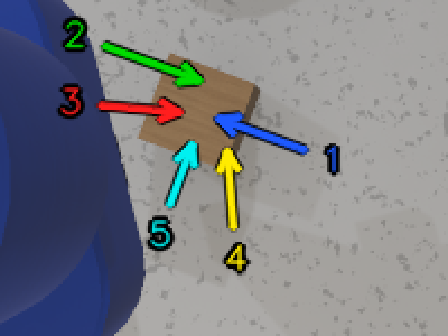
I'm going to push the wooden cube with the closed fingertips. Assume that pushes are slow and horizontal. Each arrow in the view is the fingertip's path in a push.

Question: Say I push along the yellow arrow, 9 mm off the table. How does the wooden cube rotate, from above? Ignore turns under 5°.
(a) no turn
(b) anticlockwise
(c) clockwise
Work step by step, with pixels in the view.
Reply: The push goes from (233, 226) to (227, 152).
In the view, it goes mostly up.
The center of mass is at (202, 113).
The push's line passes right of the center of mass.
Pushing up, right of the center of mass, turns it counterclockwise.
Answer: b
